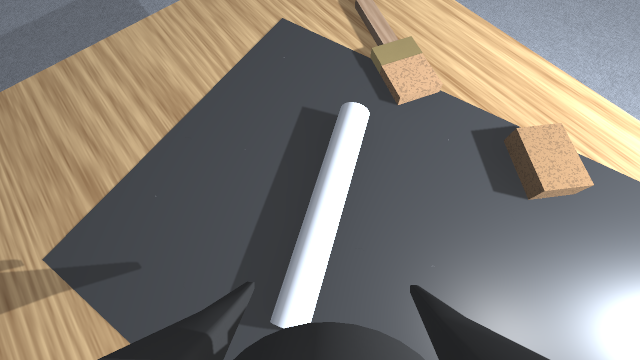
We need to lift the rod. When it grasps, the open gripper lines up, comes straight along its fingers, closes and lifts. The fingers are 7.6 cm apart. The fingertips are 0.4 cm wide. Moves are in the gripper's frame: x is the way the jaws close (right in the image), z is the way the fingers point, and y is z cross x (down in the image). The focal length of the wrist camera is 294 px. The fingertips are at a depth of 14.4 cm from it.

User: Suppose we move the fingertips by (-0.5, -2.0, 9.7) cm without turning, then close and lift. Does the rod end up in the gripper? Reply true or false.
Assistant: false

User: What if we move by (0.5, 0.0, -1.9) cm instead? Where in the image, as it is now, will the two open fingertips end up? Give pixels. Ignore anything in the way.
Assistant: (255, 307) and (435, 311)
